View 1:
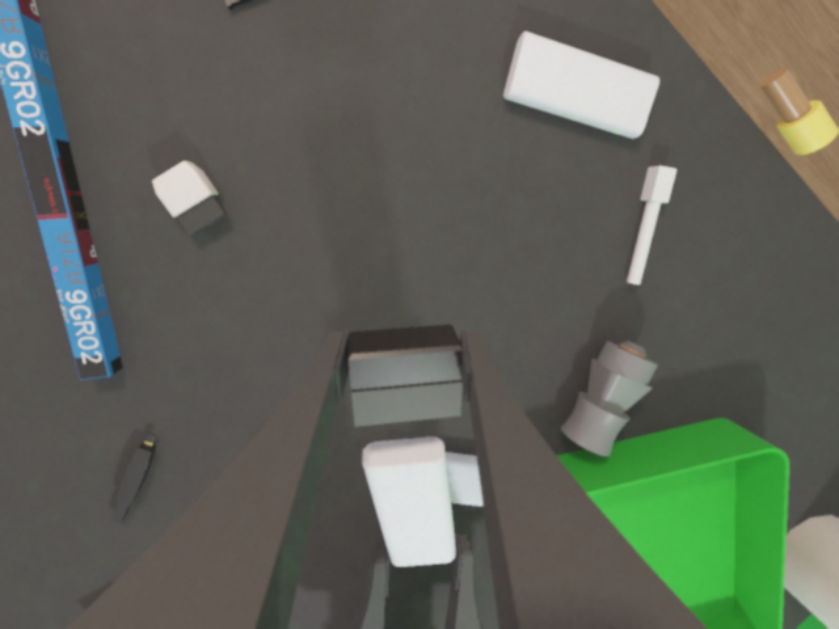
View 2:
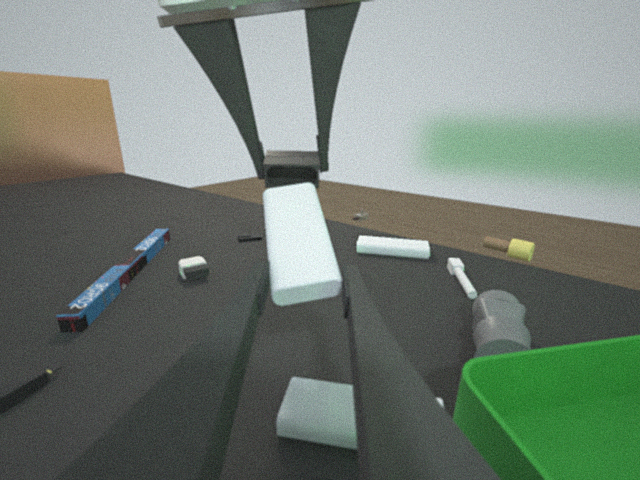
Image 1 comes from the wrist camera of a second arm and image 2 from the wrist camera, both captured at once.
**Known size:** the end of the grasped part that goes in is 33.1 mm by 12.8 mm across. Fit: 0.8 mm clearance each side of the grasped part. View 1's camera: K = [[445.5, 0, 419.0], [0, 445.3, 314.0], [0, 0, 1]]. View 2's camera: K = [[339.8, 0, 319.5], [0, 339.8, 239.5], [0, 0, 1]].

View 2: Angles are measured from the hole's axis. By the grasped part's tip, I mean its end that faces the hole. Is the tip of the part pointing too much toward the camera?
Yes
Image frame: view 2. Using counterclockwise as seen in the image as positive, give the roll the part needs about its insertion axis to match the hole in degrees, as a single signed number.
-7
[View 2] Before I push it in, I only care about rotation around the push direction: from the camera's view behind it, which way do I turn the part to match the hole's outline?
Clockwise
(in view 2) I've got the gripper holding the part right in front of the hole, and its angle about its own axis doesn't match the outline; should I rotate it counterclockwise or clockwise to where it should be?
Rotate it 7° clockwise.
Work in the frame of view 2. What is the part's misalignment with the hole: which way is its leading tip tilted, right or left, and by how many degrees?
Left, 7 degrees
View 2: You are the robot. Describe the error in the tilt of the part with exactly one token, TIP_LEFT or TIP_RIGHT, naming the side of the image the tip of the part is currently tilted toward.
TIP_LEFT
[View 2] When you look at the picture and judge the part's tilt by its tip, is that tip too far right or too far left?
The tip is too far left.
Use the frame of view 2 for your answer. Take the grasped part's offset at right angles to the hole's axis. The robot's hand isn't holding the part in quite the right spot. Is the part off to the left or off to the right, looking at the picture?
It's off to the left.
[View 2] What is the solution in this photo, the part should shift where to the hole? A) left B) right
B
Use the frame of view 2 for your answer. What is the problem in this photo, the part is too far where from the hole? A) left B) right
A
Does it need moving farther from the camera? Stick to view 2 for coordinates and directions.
No.
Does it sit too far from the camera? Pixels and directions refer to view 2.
Yes.
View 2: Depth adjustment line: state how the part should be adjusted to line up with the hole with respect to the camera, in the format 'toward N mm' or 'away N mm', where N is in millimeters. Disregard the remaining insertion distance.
toward 1.8 mm
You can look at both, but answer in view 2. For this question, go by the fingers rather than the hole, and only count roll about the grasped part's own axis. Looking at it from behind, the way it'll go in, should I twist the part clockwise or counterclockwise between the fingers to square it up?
clockwise
